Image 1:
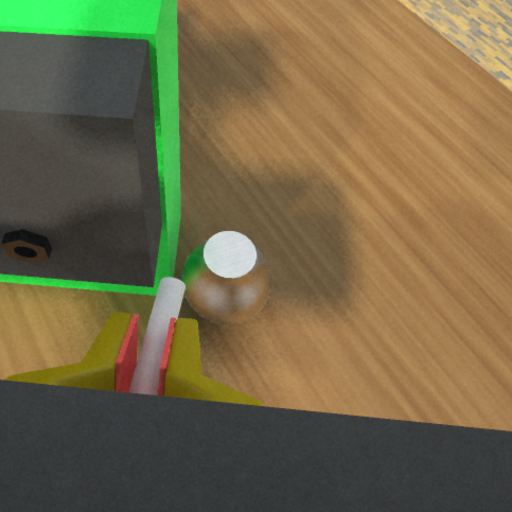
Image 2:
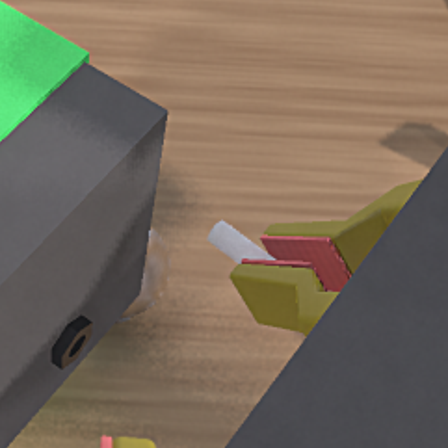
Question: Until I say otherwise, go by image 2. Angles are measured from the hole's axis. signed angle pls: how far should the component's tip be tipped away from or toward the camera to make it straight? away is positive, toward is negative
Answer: -6.5°

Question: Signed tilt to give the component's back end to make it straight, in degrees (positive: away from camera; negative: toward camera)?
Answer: +6.5°

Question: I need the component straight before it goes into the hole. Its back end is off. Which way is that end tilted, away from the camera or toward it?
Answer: Toward the camera.

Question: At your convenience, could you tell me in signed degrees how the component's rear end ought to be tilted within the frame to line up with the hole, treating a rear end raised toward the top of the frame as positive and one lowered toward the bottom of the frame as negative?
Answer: +5.2°

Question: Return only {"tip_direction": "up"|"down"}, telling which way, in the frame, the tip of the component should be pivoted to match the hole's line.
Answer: {"tip_direction": "down"}

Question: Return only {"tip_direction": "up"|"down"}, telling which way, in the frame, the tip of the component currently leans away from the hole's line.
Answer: {"tip_direction": "up"}

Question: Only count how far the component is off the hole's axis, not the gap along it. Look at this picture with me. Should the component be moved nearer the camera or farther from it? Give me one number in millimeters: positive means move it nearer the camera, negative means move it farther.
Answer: +11 mm

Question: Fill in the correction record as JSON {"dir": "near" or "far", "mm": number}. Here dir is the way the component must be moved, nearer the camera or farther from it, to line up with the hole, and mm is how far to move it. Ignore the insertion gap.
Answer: {"dir": "near", "mm": 11}

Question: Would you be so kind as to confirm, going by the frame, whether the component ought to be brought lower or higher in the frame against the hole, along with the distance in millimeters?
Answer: Lower, 43 mm
